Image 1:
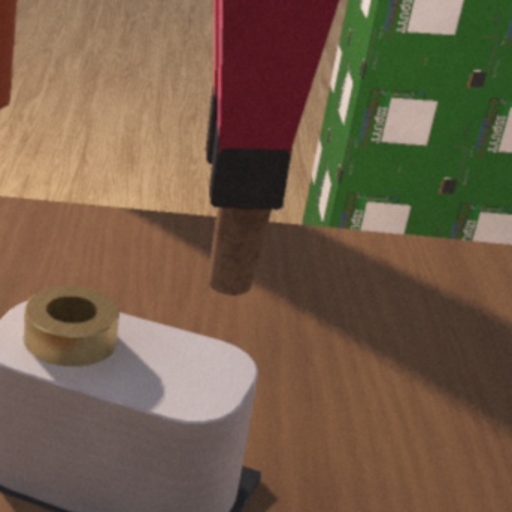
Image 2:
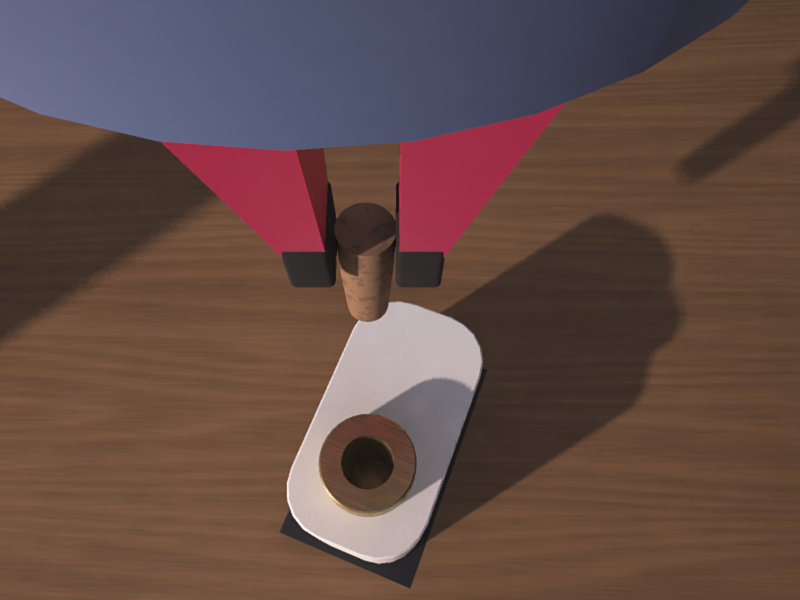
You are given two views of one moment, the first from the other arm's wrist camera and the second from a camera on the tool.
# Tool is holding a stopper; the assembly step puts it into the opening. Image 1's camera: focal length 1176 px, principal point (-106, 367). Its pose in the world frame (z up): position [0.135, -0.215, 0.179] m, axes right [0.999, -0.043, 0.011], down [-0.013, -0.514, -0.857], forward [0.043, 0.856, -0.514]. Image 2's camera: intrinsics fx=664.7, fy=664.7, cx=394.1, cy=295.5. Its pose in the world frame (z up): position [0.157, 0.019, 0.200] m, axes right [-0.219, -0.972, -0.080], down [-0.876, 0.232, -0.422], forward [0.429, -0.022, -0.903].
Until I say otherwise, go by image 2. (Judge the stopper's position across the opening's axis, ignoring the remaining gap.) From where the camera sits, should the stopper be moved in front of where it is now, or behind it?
in front
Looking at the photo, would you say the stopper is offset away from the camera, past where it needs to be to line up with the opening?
Yes
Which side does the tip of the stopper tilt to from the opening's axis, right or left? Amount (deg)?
1° left
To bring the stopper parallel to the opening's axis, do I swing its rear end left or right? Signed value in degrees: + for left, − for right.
1
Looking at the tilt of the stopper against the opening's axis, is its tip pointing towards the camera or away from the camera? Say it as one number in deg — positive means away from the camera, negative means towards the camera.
-2
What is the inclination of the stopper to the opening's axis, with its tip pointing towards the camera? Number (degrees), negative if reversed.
2
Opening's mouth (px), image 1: (71, 309)
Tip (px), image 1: (229, 283)
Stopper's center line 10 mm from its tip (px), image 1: (236, 246)
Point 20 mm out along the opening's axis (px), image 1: (76, 235)
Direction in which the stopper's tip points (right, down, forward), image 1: [0.00, 0.80, 0.60]
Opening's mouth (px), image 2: (367, 461)
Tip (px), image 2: (368, 303)
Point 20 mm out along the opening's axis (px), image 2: (364, 445)
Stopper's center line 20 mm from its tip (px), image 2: (366, 262)
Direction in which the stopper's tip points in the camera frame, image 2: [-0.02, 0.43, 0.90]
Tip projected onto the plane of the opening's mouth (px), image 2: (369, 317)
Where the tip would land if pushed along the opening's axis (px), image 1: (224, 319)
